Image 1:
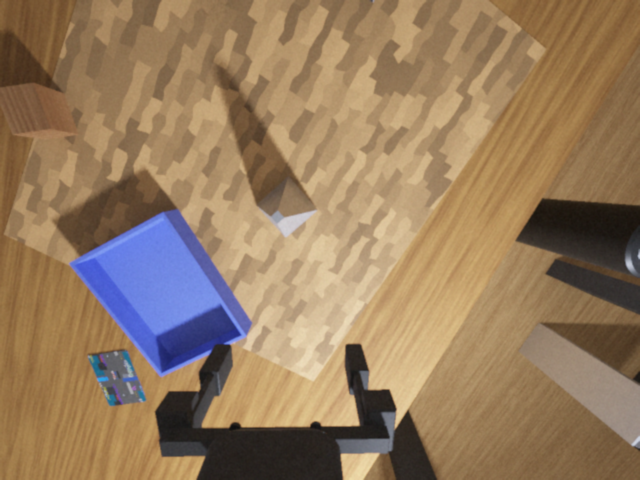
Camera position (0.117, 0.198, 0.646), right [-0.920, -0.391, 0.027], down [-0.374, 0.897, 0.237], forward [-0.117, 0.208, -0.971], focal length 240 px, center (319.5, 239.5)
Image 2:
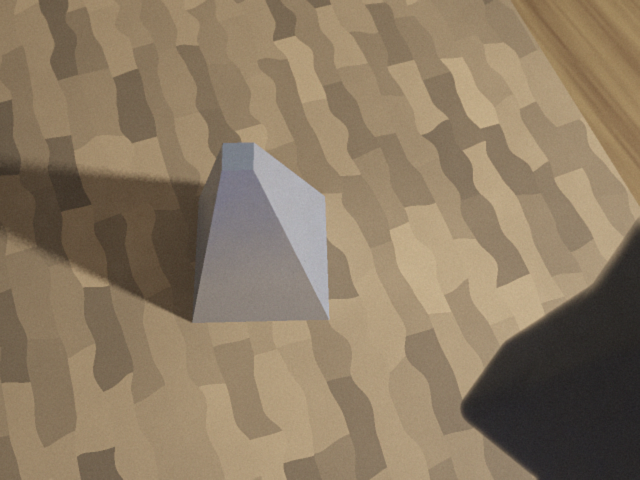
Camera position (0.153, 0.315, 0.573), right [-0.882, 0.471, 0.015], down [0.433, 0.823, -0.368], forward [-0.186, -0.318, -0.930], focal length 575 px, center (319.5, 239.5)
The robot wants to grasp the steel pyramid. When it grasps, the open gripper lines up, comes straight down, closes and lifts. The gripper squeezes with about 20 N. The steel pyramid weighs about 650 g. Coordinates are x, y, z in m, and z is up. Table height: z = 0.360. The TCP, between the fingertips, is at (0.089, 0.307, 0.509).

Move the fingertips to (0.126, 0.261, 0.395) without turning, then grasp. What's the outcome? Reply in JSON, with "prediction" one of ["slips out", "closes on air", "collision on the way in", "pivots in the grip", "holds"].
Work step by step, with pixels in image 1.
Open fingertips: (247, 233) and (317, 234)
Their height above the table: 0.035 m
Way in: clear.
The fingers overlap it by 0.014 m from their tips.
They meet a corner or a slope.
That's too steep for friction to hold.
Answer: {"prediction": "slips out"}

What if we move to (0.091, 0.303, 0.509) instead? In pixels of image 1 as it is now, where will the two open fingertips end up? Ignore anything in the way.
(231, 348) and (344, 348)

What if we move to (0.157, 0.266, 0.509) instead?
(142, 262) and (268, 263)

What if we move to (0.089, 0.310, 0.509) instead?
(231, 358) and (342, 358)
